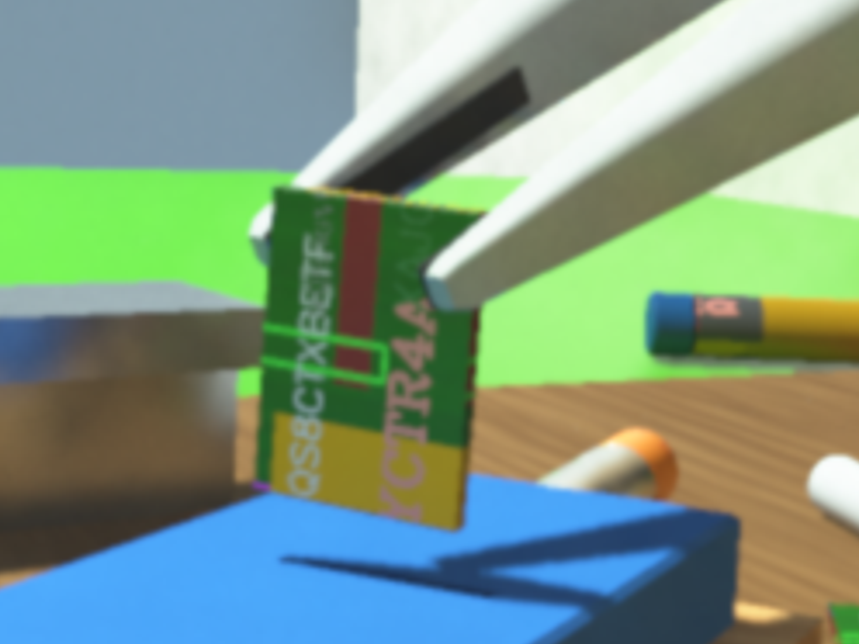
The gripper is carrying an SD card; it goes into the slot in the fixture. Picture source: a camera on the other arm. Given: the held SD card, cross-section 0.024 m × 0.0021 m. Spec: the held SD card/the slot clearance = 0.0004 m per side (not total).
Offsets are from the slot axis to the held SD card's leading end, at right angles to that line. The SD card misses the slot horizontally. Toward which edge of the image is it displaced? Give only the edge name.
left
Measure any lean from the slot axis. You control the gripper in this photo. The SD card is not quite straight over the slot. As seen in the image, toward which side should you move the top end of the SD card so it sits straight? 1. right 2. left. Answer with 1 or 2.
2
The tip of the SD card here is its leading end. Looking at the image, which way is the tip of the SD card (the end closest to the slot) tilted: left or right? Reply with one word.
left
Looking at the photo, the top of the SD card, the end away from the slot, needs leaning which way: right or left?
left
